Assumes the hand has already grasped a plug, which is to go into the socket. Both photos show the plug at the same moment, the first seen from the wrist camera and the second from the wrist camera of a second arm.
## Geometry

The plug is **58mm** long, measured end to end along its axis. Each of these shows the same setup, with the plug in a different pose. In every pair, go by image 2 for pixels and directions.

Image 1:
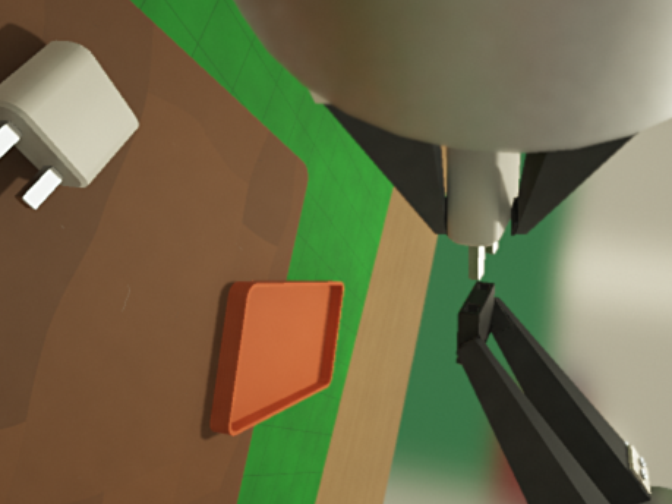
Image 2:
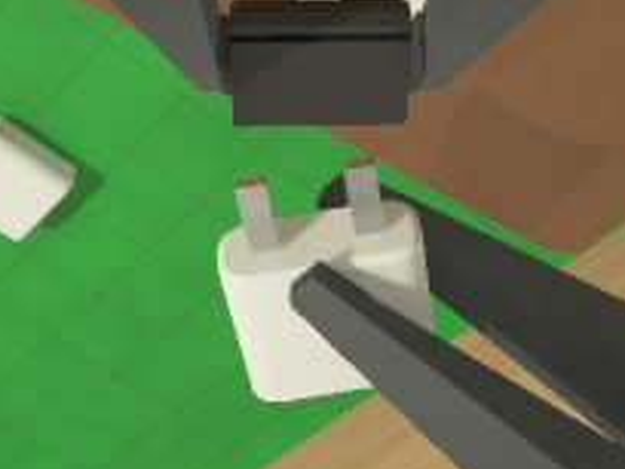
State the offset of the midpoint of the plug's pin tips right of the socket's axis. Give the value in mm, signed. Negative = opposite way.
-2.9
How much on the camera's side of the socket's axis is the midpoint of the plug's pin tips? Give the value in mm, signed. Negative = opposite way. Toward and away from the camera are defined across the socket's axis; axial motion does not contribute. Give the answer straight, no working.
1.2

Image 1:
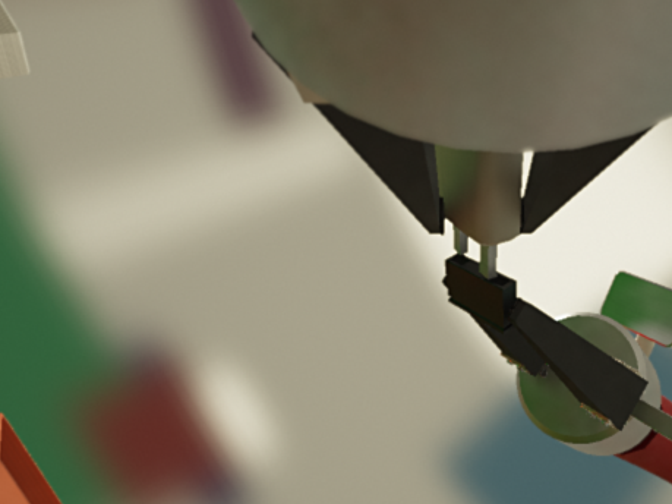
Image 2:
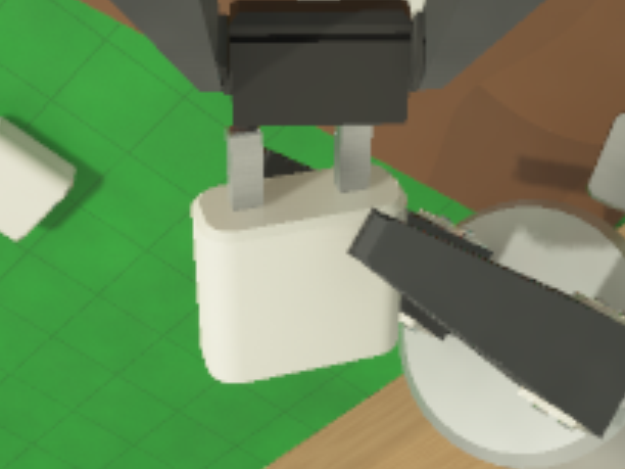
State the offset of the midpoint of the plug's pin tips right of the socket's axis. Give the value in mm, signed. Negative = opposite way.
-3.8
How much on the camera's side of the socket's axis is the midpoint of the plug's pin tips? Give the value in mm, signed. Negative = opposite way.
1.0

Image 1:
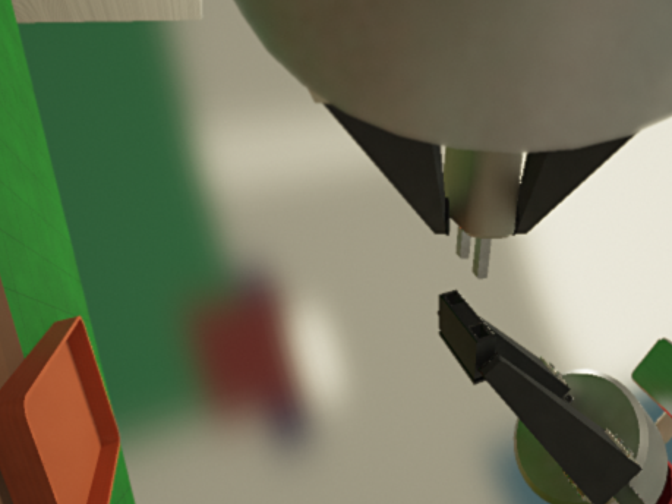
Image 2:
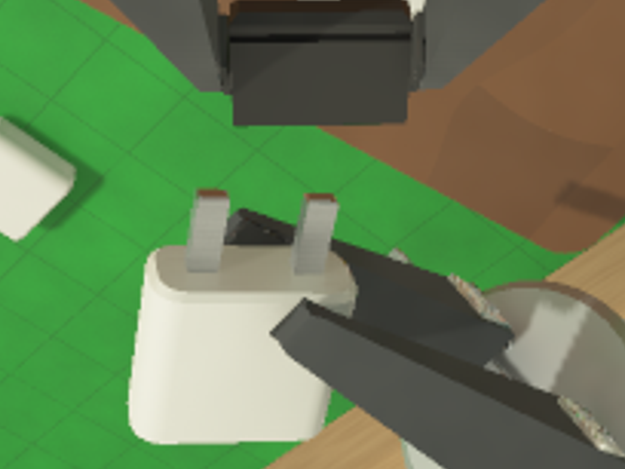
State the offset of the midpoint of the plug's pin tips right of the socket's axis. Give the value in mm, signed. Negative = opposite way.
-10.0
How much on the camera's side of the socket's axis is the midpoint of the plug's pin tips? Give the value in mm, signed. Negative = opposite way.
6.7

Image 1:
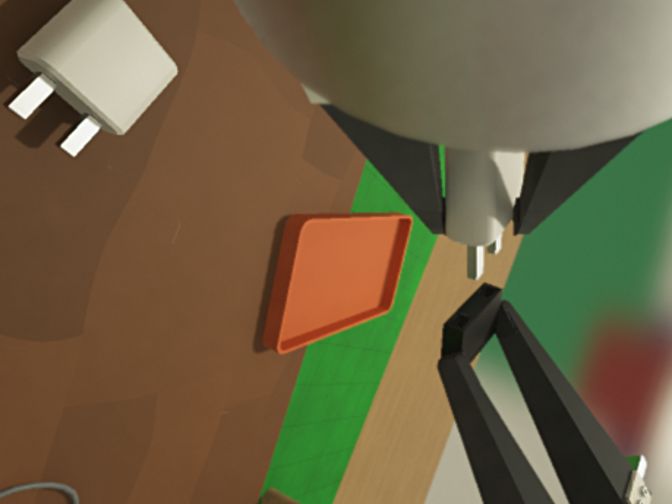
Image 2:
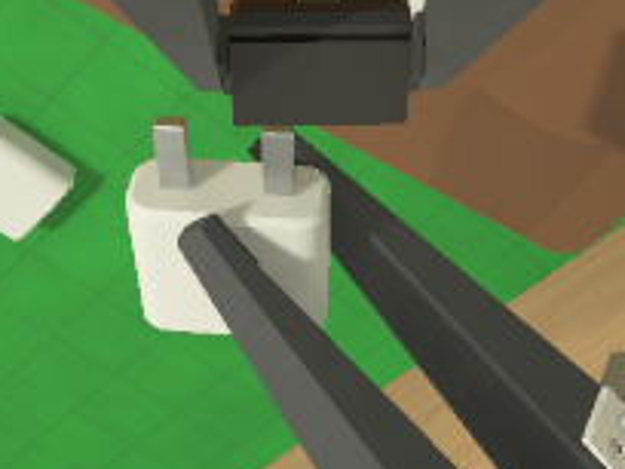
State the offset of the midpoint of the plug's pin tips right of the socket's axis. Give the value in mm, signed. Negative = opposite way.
-18.9
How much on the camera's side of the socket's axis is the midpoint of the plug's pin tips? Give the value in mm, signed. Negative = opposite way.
-6.4
